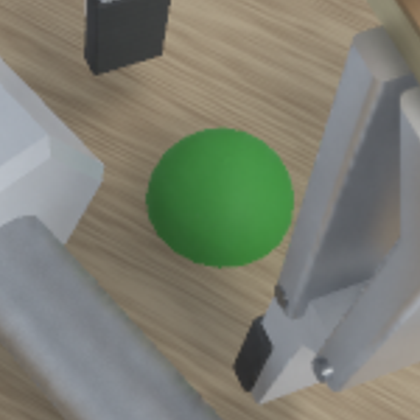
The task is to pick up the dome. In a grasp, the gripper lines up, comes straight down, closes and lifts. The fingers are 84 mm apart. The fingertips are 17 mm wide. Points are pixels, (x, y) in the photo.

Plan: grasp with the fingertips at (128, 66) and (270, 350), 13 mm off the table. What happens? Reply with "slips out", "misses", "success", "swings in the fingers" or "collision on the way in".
slips out
